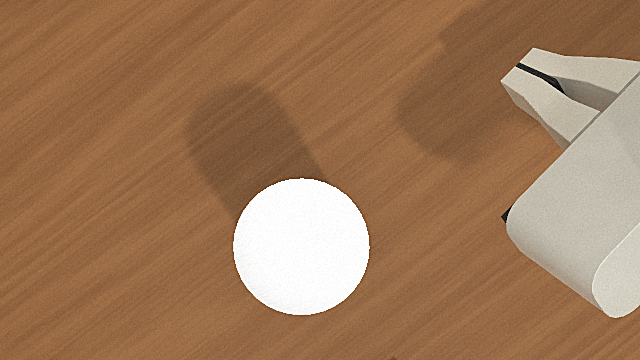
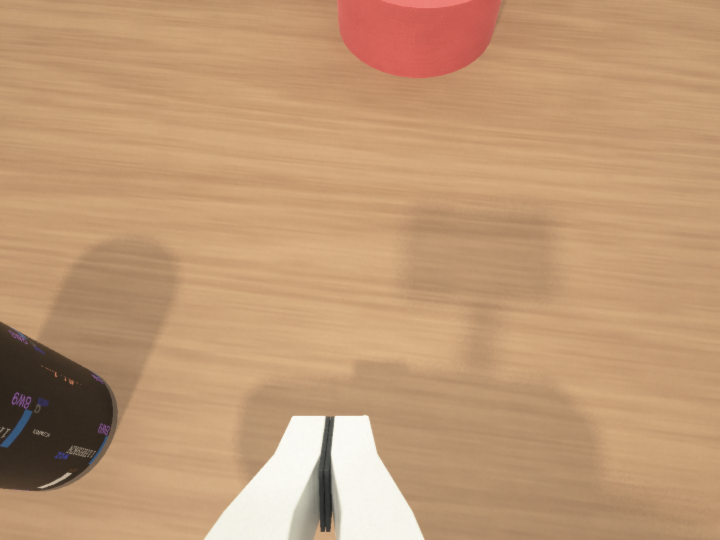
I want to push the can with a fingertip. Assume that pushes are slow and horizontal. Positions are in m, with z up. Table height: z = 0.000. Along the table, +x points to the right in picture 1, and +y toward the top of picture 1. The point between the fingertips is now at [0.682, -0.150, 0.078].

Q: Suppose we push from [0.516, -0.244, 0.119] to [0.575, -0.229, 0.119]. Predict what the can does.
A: It starts to tip over.
